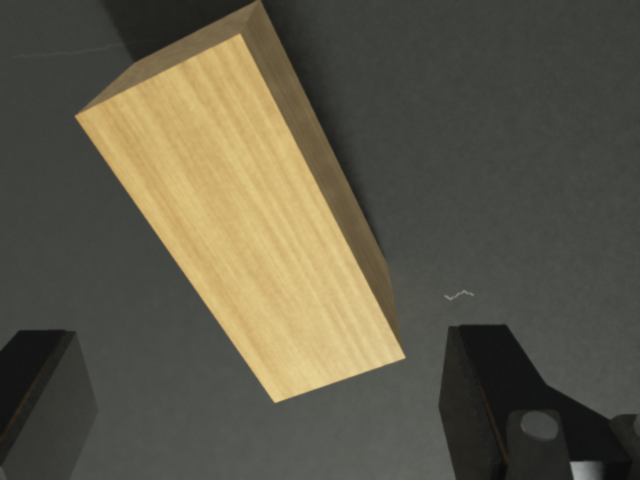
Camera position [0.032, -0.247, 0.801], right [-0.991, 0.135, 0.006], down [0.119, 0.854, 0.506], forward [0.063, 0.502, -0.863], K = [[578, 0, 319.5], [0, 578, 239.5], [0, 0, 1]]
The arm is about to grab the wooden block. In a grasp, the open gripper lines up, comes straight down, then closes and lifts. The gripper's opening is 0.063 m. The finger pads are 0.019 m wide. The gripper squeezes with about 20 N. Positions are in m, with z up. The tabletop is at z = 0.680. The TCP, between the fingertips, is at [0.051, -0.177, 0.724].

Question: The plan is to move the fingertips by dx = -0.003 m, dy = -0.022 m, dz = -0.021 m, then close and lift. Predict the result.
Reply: It's held firmly, and lifts cleanly.
